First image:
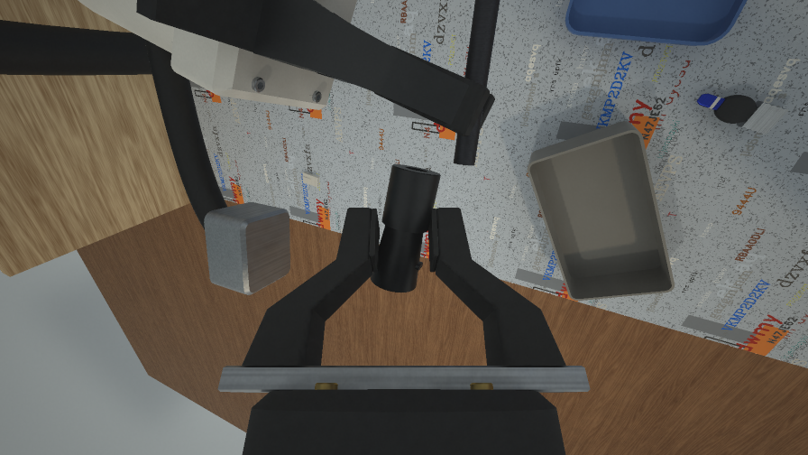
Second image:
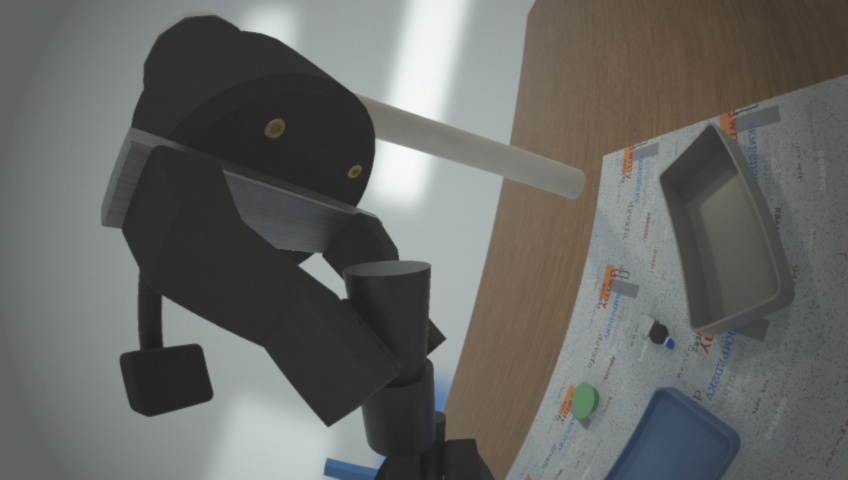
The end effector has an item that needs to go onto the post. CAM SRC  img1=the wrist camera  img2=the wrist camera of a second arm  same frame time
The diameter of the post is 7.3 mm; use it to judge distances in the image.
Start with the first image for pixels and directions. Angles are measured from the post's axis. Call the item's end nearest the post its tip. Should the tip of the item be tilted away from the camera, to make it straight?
No
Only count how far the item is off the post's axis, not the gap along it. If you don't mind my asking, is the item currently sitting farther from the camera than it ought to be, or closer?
closer
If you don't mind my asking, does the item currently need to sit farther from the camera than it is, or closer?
farther
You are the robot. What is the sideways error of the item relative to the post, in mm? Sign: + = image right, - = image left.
-16 mm
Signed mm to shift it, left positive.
-16 mm
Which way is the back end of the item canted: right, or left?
It's canted left.
